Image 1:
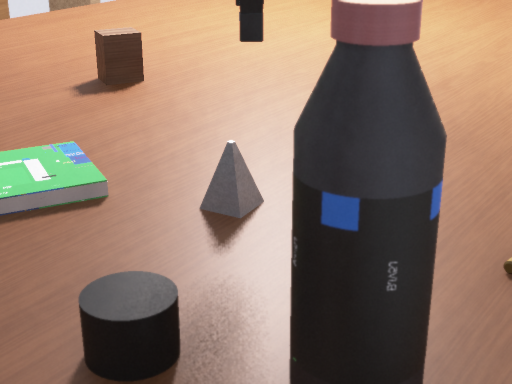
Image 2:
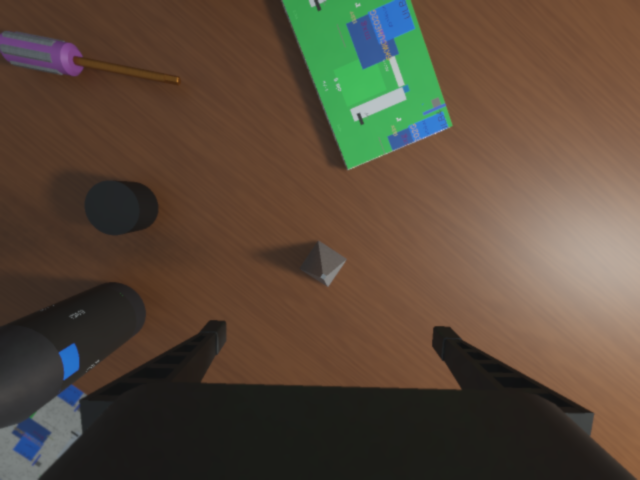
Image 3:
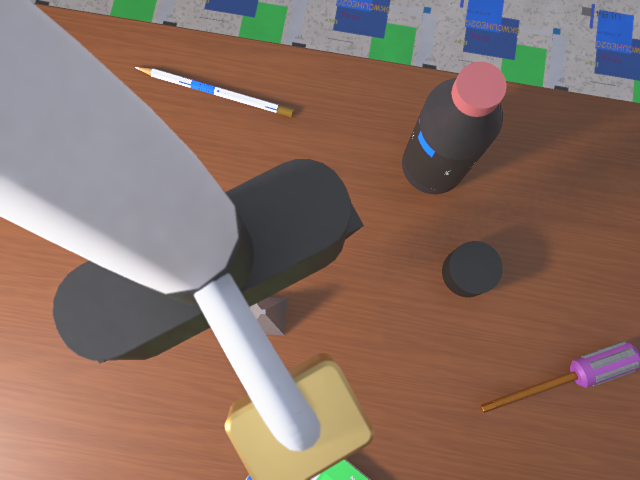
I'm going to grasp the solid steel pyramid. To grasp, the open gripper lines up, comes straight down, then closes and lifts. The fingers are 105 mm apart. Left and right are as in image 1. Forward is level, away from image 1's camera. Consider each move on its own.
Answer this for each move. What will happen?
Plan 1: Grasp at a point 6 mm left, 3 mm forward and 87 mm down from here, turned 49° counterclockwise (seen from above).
It's held firmly, and lifts cleanly.
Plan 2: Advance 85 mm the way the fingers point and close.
It slips out as the fingers close.
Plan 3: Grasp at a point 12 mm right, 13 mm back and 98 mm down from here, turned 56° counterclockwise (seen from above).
It's held firmly, and lifts cleanly.
